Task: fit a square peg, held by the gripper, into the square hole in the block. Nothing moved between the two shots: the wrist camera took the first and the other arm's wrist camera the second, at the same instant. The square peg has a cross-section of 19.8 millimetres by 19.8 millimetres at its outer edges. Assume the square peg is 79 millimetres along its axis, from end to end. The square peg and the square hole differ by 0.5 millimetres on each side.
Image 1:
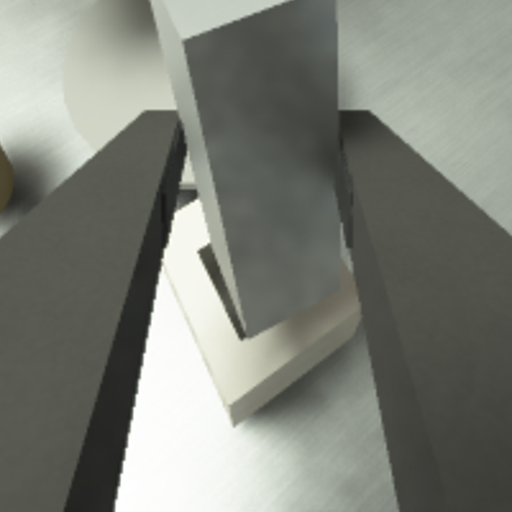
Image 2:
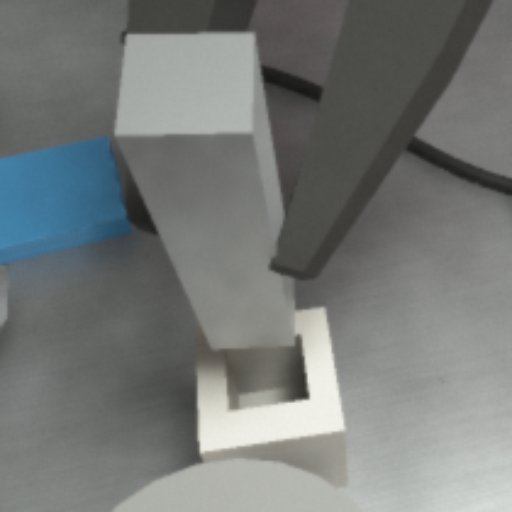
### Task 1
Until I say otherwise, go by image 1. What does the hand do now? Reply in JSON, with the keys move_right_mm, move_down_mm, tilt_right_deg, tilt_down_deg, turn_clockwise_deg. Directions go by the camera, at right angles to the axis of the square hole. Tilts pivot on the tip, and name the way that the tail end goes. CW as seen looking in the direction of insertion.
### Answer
{"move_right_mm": -3.2, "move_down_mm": -4.9, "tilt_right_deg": 5, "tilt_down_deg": 10, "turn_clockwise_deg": -7}

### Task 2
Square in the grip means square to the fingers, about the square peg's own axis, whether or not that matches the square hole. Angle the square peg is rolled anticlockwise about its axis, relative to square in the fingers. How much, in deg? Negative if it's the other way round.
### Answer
24
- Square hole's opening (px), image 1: [257, 267]
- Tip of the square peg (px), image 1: [273, 265]
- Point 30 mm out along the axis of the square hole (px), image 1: [257, 219]
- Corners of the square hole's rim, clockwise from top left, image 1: [196, 250], [271, 203], [320, 285], [240, 341]
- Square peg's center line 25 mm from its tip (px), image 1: [263, 196]
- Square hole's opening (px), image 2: [266, 371]
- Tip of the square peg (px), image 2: [254, 311]
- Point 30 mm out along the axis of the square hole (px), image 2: [250, 301]
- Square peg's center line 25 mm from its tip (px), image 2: [239, 260]
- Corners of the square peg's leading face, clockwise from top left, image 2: [215, 277], [294, 274], [294, 346], [211, 349]
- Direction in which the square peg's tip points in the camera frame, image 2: [-0.04, 0.42, 0.91]
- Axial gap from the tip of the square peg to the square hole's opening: 18.7 mm
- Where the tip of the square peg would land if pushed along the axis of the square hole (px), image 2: [263, 353]
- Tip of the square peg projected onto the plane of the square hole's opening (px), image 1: [271, 292]
